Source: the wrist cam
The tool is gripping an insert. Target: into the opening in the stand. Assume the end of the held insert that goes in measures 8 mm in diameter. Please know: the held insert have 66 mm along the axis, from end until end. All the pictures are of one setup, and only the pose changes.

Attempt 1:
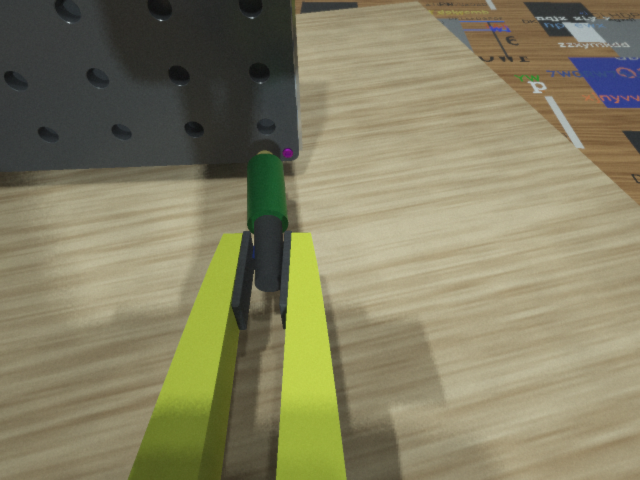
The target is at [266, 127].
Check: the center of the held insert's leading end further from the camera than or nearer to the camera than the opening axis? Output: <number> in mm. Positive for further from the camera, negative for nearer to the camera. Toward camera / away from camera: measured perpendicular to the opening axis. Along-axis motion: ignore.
2

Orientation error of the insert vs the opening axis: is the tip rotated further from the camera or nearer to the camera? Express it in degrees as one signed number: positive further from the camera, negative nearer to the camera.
0

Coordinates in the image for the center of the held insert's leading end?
[264, 157]

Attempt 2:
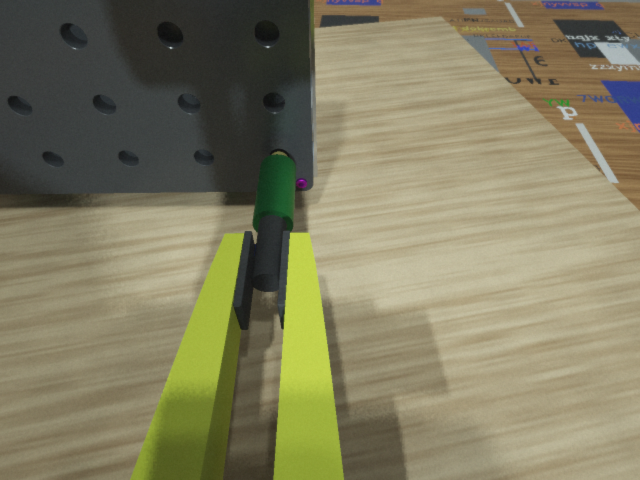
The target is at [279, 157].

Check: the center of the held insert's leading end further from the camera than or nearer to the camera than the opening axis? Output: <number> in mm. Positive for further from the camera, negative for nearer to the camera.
0

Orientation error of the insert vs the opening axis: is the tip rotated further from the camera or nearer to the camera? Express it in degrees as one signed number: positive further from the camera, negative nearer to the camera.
0

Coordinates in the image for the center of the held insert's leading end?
[279, 158]

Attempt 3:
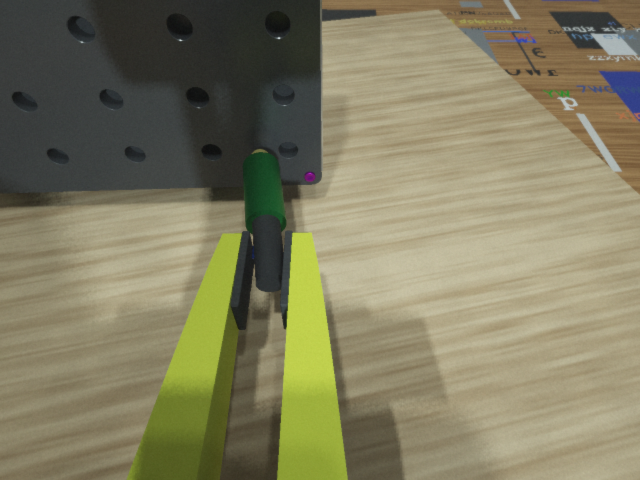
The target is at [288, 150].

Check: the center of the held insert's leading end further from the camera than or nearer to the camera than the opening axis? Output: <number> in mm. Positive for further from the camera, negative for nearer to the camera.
2

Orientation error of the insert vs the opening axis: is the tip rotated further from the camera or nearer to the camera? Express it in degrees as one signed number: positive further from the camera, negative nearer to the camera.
-1

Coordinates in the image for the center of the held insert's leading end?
[260, 156]

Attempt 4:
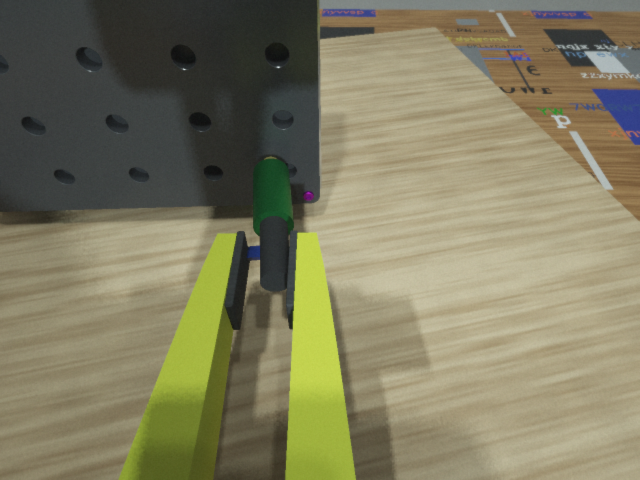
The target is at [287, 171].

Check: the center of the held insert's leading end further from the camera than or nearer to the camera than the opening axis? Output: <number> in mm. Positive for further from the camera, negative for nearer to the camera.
-4

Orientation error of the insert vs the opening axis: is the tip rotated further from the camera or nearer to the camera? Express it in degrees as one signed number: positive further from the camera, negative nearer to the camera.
3

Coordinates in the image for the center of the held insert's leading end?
[270, 163]

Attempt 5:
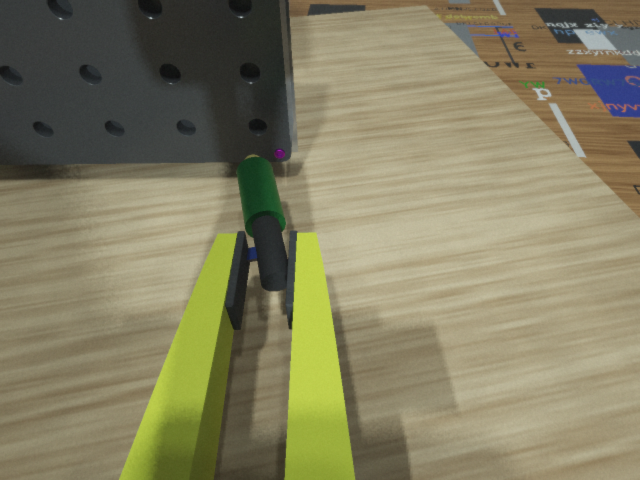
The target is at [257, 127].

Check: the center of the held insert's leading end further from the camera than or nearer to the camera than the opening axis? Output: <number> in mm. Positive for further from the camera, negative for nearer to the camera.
4

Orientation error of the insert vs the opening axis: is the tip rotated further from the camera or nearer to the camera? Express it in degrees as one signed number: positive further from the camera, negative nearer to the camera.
4

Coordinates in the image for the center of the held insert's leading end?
[252, 161]
